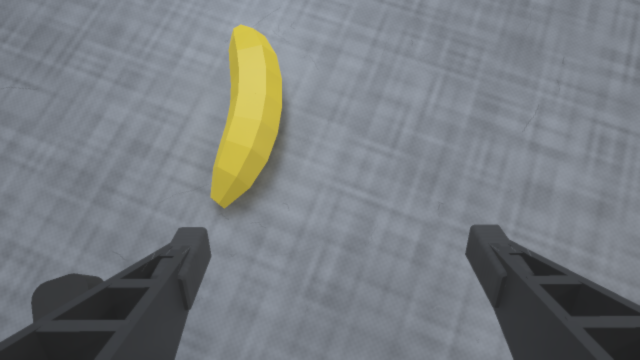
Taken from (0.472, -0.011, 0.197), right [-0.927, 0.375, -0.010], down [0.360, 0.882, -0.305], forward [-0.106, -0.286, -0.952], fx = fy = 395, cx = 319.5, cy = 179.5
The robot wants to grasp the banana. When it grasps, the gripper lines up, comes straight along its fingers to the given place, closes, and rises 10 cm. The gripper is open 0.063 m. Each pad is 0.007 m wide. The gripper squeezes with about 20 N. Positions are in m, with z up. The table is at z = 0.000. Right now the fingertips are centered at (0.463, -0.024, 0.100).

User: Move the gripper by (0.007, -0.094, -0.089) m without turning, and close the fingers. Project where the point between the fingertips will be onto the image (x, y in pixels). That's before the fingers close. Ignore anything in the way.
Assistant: (251, 107)

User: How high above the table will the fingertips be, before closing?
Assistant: 0.011 m

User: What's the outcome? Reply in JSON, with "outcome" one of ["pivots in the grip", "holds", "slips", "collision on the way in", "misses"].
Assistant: {"outcome": "holds"}

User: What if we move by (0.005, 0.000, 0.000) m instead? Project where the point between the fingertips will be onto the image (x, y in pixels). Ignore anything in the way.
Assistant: (319, 248)

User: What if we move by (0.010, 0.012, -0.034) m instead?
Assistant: (321, 306)

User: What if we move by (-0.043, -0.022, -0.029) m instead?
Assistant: (425, 147)

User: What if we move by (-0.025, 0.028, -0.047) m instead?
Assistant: (432, 311)
